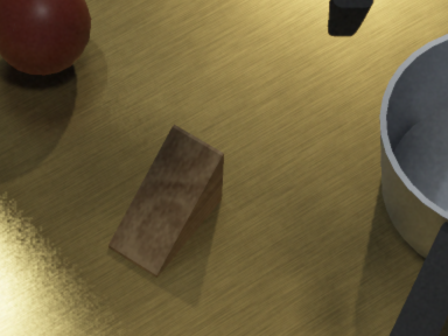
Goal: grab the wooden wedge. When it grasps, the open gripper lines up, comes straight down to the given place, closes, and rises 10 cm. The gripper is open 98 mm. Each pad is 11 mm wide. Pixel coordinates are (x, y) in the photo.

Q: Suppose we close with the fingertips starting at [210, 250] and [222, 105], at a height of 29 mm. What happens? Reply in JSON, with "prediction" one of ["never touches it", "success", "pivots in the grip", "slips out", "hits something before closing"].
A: {"prediction": "slips out"}
